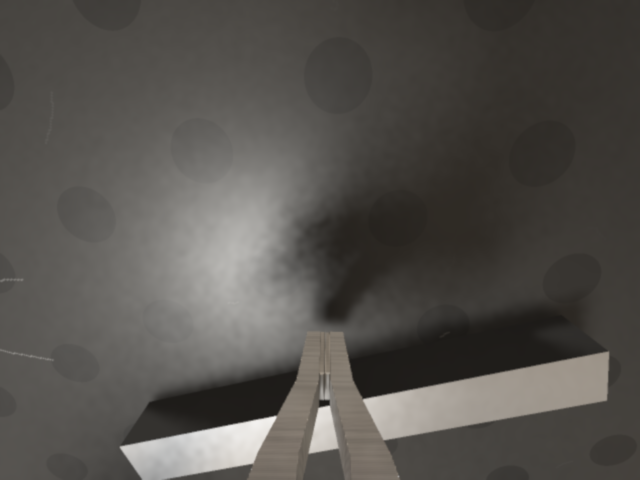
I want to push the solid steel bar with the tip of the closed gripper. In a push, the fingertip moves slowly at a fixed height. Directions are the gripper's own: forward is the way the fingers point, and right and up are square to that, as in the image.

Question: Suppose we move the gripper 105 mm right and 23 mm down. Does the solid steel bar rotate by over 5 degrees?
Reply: Yes.
